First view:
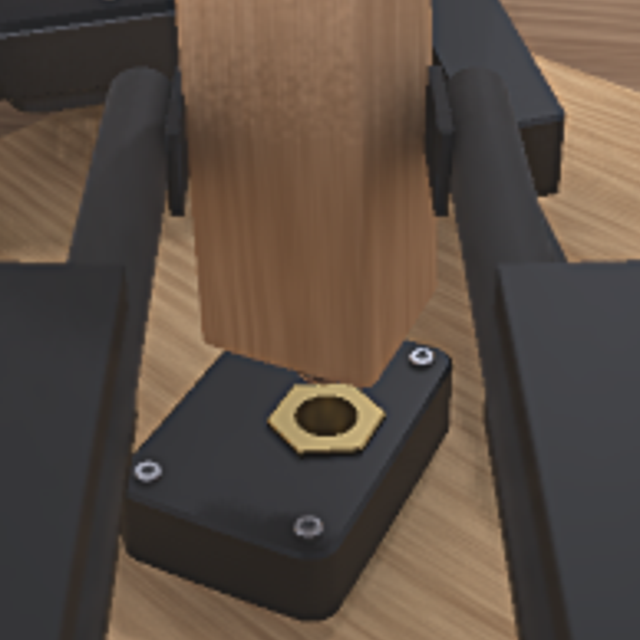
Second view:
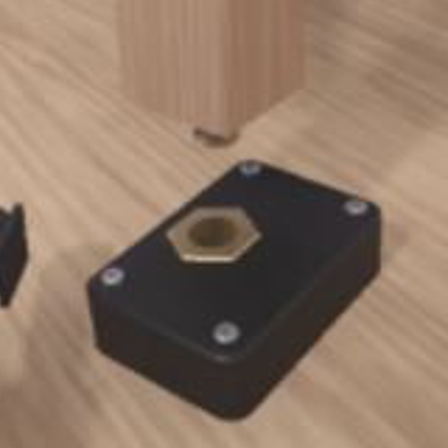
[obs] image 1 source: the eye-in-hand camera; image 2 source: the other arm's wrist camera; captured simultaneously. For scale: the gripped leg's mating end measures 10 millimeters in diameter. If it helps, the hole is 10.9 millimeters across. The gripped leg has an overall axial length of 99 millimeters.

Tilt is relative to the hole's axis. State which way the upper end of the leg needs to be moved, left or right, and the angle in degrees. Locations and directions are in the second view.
Left, 2 degrees
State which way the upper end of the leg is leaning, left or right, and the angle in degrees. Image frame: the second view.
Right, 2 degrees
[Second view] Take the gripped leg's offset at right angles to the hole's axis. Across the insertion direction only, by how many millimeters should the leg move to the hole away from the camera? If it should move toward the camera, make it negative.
-8.2 mm
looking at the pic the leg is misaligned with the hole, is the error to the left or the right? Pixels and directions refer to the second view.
to the right
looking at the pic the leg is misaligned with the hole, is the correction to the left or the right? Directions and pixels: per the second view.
to the left
